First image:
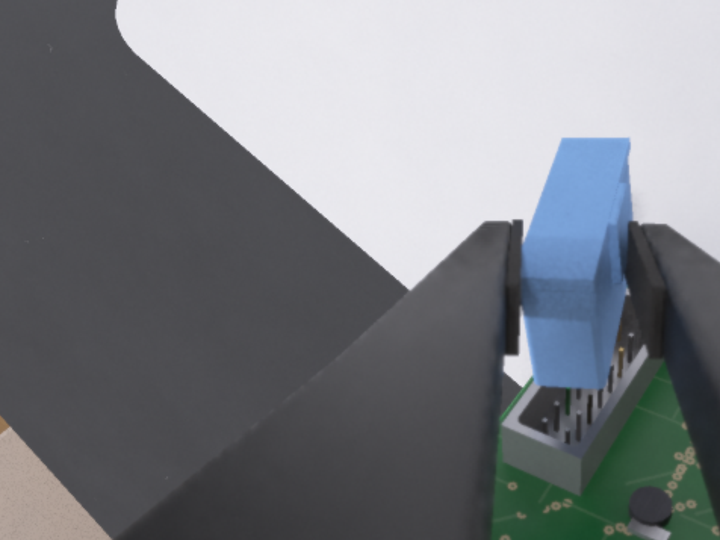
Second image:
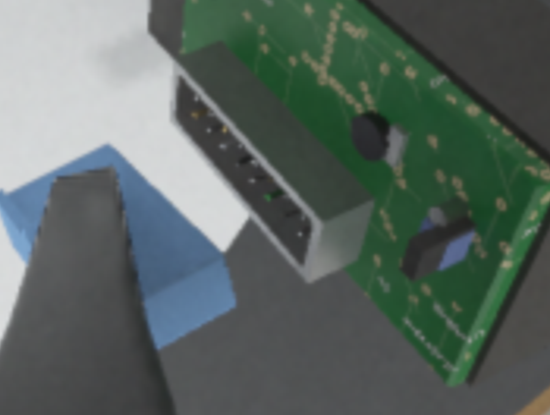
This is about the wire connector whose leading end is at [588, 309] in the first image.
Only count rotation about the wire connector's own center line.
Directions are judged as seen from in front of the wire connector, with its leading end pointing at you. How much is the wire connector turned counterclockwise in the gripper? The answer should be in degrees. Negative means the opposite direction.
12

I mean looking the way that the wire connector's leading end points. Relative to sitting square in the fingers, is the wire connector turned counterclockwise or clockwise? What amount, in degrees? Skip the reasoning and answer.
Clockwise, 12 deg

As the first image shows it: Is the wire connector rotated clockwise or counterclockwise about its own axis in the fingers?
Clockwise

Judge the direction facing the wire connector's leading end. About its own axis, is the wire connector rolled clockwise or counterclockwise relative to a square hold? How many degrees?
Counterclockwise, 12 deg
